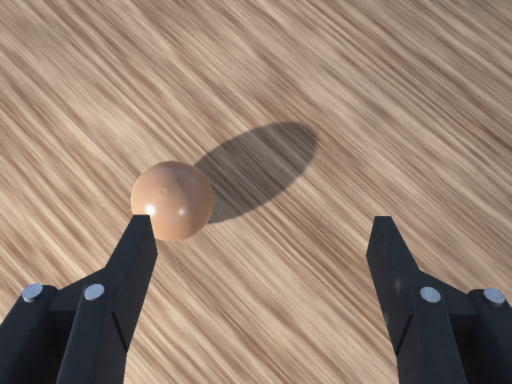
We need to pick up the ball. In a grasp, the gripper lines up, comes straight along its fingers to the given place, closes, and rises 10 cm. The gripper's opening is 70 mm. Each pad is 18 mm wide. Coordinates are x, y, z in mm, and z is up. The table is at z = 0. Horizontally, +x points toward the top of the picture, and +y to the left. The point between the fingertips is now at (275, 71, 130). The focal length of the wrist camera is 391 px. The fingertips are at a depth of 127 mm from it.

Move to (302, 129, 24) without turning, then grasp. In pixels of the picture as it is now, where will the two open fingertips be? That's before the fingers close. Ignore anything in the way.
(108, 213) and (224, 214)

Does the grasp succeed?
Yes.

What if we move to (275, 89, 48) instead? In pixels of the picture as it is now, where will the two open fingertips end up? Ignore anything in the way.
(161, 254) and (293, 255)

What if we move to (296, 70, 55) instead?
(196, 212) and (330, 213)
